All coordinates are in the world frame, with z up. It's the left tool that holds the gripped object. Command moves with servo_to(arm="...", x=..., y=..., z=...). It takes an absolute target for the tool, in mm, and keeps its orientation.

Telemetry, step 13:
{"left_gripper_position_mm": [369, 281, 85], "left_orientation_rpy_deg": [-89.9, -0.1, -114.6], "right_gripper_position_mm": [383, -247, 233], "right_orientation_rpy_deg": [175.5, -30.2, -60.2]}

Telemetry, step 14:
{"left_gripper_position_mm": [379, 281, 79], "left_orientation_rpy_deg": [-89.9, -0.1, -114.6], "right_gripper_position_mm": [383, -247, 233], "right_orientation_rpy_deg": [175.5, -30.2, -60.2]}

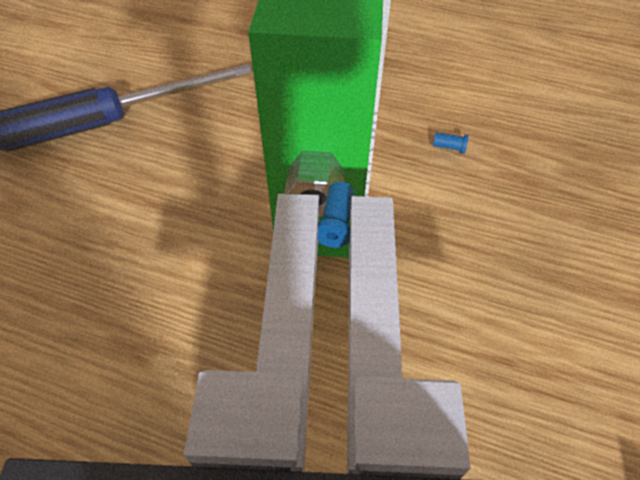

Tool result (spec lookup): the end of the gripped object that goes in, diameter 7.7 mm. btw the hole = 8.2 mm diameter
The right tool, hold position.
servo_to(arm="right", x=383, y=-247, z=233)
